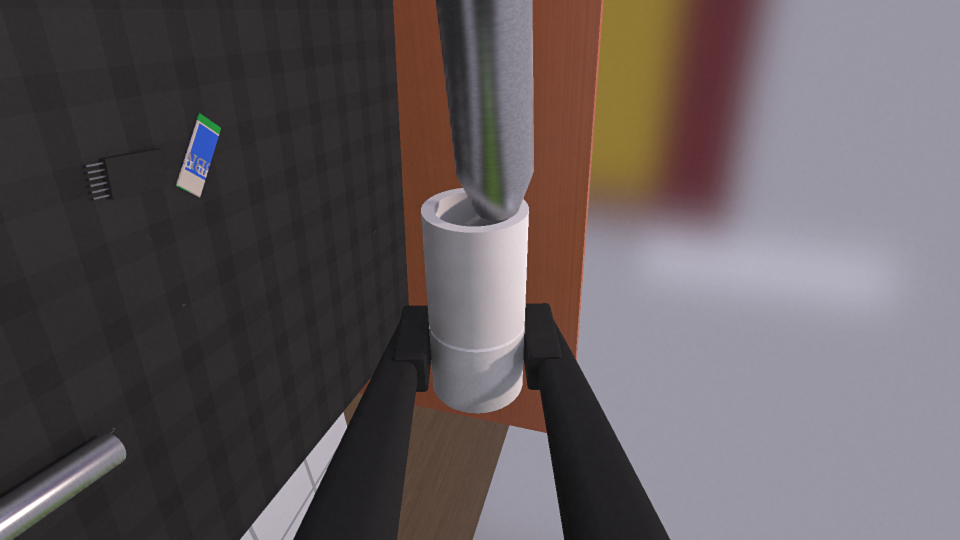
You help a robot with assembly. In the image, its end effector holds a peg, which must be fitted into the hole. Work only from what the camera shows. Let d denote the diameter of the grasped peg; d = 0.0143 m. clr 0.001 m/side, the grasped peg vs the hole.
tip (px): x=497, y=207
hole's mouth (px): x=474, y=208
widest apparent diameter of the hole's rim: 82 px
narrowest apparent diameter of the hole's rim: 34 px
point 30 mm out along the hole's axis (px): x=472, y=46
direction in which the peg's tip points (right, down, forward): [0.07, 0.75, 0.66]

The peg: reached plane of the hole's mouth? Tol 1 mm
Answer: yes
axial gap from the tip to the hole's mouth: 1.0 mm

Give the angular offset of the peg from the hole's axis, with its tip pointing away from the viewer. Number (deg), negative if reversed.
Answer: 11

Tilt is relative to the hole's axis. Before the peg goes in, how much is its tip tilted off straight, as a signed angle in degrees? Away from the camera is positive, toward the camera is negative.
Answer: +11°

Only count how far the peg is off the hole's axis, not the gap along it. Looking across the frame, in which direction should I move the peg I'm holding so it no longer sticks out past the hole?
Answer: To the left.

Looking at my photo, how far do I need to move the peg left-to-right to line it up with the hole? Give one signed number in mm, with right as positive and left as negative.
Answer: -4.4 mm

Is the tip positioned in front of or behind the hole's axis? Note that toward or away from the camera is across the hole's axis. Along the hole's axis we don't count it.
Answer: in front

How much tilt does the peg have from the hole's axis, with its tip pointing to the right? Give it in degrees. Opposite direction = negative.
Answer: 4
